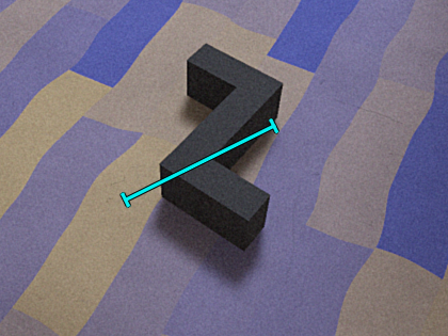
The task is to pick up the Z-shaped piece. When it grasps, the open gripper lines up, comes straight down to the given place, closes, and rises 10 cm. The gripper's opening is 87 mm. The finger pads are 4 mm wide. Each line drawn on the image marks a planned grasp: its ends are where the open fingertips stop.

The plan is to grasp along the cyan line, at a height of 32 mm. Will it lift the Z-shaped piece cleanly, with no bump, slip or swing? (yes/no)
no
